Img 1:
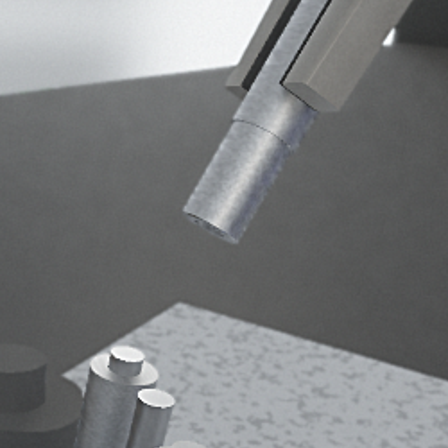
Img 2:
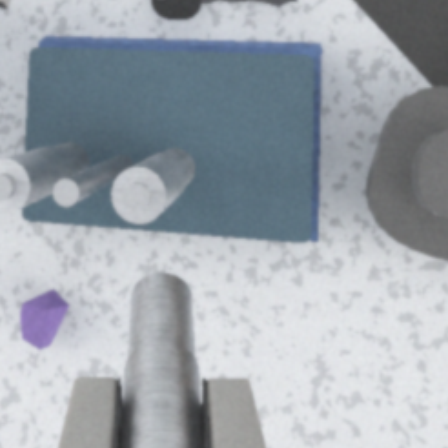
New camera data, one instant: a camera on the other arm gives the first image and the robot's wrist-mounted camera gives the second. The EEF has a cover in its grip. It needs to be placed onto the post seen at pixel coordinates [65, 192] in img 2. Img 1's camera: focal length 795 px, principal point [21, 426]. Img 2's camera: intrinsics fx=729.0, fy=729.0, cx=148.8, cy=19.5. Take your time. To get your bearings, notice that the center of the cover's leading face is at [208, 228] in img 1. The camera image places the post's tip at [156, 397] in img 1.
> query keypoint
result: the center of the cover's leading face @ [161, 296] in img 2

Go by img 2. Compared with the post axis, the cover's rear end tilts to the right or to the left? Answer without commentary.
right
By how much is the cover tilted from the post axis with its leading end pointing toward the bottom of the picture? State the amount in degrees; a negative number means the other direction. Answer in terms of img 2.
-25
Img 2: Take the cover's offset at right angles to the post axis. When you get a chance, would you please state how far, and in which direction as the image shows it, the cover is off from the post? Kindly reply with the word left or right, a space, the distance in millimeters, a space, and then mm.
right 28.2 mm
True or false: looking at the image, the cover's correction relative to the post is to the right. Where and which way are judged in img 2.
False
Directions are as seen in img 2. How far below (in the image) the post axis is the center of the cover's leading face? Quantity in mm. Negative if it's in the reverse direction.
+16.8
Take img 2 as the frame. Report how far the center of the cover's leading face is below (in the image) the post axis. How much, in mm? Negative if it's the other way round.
+16.8
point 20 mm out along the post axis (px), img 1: [182, 293]
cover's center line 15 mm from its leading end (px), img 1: [249, 159]
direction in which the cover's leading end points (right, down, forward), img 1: [-0.48, 0.85, 0.21]
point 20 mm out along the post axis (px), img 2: [37, 206]
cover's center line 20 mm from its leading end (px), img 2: [161, 374]
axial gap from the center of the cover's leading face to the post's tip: 22.8 mm
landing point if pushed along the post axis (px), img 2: [179, 268]
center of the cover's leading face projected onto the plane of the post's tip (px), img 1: [182, 333]
